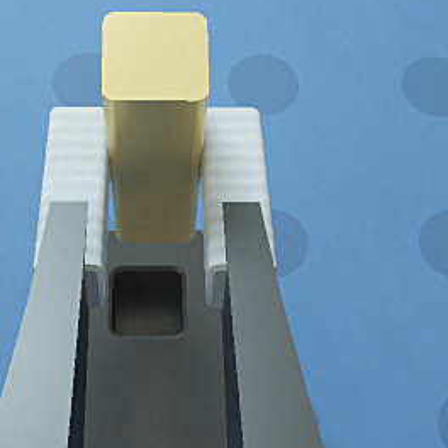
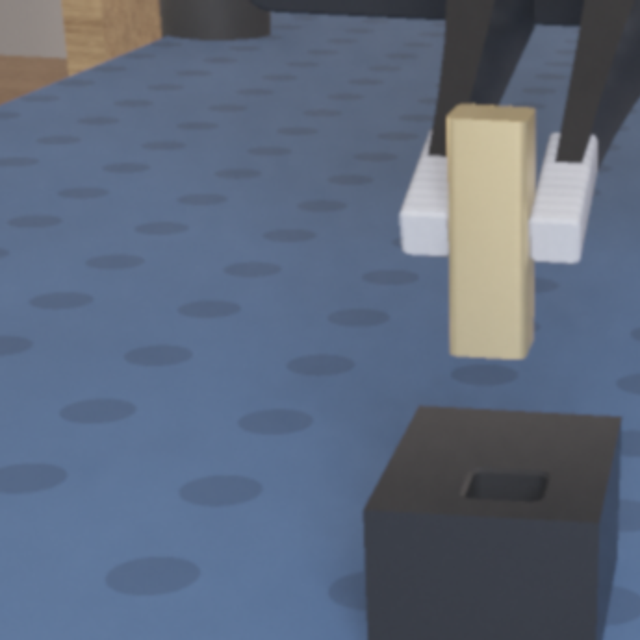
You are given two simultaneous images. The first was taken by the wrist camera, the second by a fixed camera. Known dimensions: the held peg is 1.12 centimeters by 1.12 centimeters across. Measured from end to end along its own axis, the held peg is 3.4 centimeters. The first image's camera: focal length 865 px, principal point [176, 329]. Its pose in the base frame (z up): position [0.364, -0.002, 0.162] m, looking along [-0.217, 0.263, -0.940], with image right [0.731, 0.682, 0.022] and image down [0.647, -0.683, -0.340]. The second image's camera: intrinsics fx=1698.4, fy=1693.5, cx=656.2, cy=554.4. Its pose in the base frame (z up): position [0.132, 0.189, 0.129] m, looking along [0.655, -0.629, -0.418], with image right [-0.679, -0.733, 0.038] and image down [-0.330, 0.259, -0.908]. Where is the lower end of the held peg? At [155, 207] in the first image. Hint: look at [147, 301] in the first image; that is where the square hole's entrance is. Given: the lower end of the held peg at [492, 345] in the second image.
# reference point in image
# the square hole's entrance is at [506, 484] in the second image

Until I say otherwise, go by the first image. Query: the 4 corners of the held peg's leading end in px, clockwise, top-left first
[116, 172], [194, 172], [195, 242], [115, 242]
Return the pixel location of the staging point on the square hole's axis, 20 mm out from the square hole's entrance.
[146, 250]
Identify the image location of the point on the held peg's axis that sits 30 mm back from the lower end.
[155, 78]
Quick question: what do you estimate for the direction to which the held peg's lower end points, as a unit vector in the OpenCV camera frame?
[-0.02, 0.34, 0.94]
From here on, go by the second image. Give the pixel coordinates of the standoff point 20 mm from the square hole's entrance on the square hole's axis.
[506, 362]
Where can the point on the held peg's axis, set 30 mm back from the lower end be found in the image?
[491, 141]
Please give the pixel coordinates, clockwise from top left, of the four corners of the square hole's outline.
[474, 468], [547, 472], [539, 500], [462, 496]
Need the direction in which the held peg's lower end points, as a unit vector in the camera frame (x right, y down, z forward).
[-0.04, 0.91, 0.42]
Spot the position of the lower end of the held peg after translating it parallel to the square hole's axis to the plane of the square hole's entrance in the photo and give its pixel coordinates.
[492, 495]
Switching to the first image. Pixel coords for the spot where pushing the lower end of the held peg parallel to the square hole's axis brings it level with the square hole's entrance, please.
[155, 274]
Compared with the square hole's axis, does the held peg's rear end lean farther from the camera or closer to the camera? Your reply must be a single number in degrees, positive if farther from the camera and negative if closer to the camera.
0
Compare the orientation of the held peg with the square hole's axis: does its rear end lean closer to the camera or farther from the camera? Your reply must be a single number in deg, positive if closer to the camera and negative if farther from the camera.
0
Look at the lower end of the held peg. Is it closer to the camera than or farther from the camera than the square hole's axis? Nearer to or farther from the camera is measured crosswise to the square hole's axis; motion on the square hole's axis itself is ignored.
farther
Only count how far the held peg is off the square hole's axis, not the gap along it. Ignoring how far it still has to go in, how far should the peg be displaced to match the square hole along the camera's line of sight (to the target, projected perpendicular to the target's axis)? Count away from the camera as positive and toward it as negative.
-4.9 mm
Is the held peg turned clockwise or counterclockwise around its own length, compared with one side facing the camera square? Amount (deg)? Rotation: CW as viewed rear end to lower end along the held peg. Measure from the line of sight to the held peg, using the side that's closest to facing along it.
0°
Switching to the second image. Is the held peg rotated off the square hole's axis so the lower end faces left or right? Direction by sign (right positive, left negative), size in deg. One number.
0
